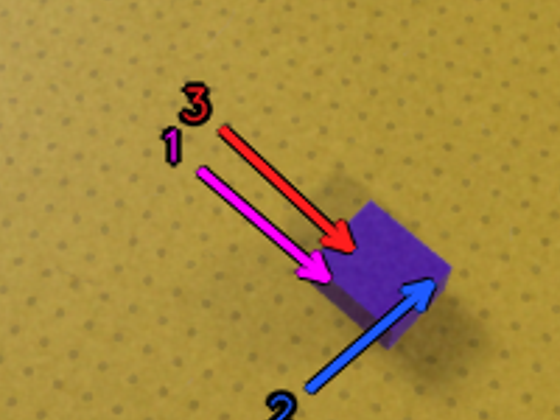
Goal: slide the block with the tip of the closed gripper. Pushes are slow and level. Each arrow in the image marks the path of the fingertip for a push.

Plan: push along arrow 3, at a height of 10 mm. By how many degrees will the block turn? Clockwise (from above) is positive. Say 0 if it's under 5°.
0
